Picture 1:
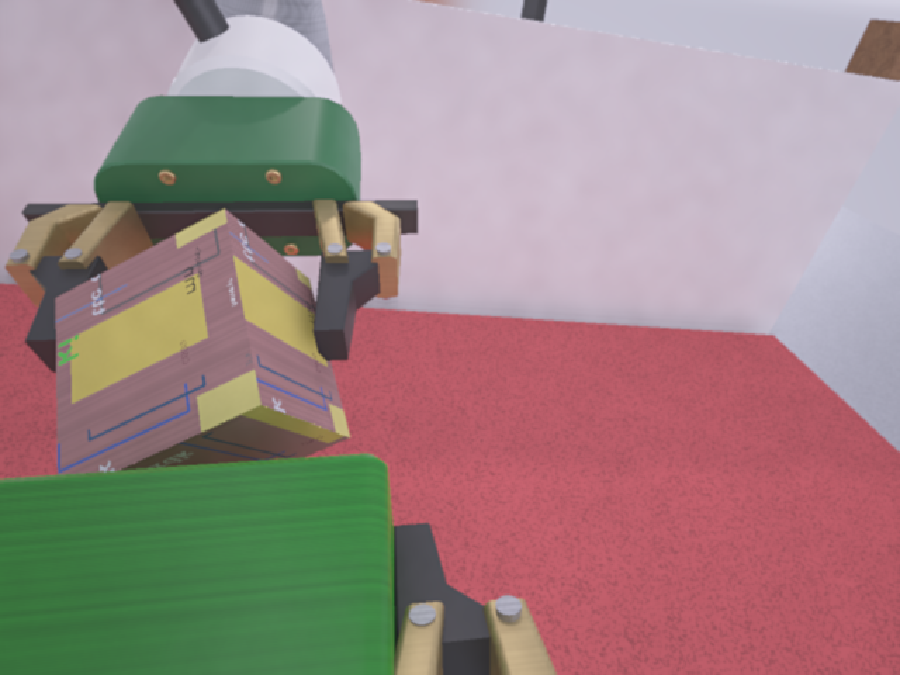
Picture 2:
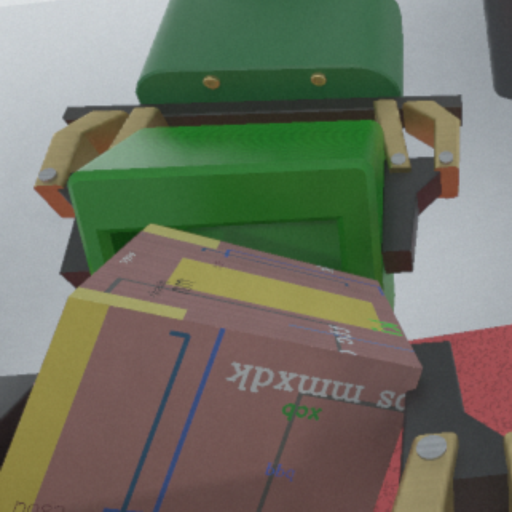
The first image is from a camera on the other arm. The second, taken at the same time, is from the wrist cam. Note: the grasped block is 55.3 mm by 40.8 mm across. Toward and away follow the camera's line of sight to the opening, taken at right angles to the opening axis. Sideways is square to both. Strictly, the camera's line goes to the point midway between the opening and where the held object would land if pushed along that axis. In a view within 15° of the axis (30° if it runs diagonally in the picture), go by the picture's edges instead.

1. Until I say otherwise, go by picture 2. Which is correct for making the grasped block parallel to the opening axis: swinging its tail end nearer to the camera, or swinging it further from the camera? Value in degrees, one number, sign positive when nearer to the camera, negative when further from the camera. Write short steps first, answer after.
If it were straight, the grasped block would be seen about 38° from end-on
It's seen about 20° from end-on
Its tail end leans 38 - 20 = 18° nearer to the camera, so its leading end points further from the camera
=> -18
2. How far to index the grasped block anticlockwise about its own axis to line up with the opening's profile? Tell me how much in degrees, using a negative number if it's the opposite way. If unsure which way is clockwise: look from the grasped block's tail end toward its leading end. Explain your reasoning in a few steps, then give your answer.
Across its leading end, its midline runs from (118, 307) to (351, 354)
Matched to the opening, that would run from (112, 356) to (357, 311)
So it's rolled about 24° clockwise
=> 24
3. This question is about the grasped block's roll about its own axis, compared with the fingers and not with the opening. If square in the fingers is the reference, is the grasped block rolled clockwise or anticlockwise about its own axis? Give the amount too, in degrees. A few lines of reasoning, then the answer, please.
Across its leading end, its midline runs from (118, 307) to (351, 354)
Square in the fingers, that would run from (112, 352) to (357, 315)
So it's rolled about 22° clockwise
=> clockwise, 22 degrees
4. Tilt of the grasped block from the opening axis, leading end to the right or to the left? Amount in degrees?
left, 5 degrees
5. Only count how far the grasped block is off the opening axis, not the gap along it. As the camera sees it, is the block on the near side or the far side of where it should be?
the near side
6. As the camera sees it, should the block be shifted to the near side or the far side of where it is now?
the far side
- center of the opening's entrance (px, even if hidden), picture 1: (242, 544)
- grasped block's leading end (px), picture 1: (219, 464)
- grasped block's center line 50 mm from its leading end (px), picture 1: (196, 305)
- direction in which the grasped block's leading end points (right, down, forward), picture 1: [0.32, 0.86, -0.41]
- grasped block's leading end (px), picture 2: (243, 332)
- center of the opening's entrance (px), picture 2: (235, 300)
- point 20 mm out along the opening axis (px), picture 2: (211, 345)
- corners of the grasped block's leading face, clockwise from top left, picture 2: (150, 223), (377, 280), (324, 429), (86, 392)
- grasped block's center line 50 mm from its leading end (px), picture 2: (223, 437)
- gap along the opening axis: 20.2 mm
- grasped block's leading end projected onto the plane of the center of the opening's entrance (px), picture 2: (263, 288)
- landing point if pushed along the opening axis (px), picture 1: (203, 541)
